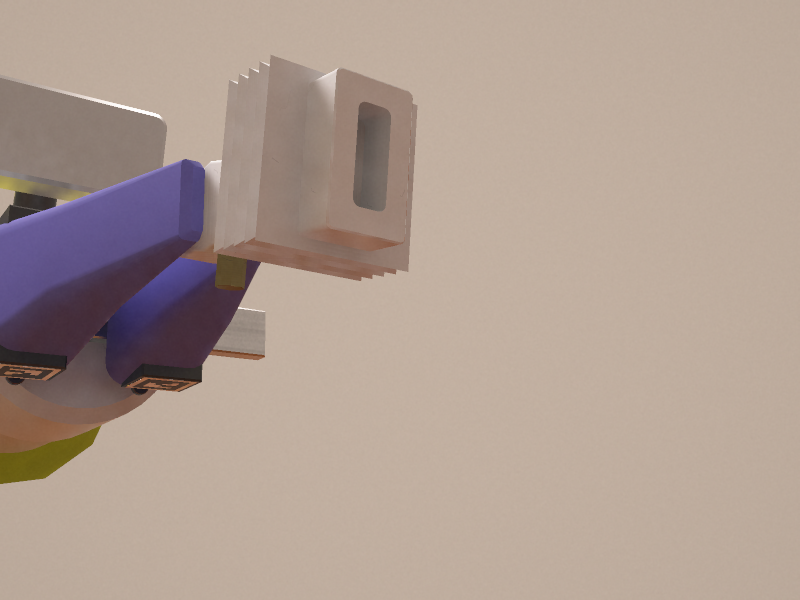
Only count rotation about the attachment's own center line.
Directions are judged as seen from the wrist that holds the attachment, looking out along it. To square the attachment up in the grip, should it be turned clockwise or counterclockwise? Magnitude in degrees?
0°
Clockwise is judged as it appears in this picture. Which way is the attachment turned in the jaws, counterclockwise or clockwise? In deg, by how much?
0°
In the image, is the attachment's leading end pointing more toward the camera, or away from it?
Toward
